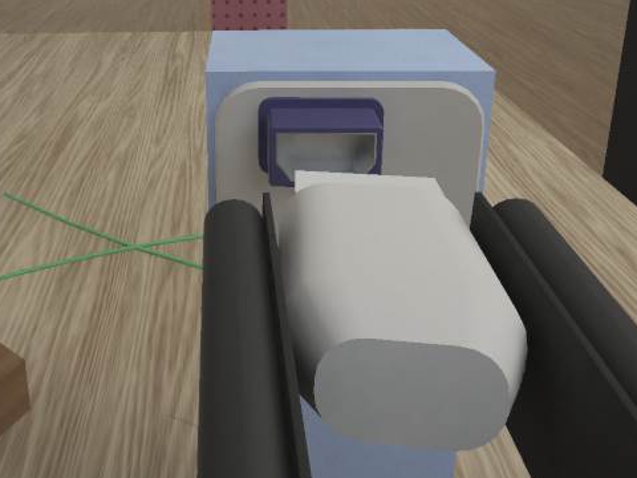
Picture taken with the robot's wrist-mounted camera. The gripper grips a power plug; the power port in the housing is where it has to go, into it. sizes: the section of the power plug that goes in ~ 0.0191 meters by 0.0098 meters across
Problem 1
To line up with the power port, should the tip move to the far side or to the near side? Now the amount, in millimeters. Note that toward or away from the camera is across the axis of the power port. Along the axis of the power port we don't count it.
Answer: 11.3 mm to the far side
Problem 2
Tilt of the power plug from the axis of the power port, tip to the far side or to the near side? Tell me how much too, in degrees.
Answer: 6.7 degrees to the far side
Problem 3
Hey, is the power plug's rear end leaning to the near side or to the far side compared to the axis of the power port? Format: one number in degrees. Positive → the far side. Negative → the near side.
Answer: -6.7
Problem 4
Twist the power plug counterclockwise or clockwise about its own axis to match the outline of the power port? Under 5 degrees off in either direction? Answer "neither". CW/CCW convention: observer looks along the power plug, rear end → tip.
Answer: neither
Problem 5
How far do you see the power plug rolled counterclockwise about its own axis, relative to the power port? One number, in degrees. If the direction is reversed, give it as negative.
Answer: -0.9
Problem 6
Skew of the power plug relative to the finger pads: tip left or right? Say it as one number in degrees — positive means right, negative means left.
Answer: 7.0
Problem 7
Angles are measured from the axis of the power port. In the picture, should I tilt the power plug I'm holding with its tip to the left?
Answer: Yes
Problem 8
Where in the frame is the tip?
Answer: (362, 206)
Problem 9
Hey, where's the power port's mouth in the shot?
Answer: (325, 157)
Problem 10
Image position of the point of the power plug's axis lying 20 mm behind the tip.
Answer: (383, 289)
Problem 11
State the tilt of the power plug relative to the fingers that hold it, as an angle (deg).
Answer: 11.6
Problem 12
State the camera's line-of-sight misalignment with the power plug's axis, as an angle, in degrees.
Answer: 26.2
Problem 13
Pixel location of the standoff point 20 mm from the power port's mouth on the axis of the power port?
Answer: (340, 211)
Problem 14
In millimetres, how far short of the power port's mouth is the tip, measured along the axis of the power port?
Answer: 37.5 mm
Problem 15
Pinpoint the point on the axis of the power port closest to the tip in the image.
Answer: (358, 278)
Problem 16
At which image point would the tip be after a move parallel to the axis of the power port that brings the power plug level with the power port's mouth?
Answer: (327, 104)
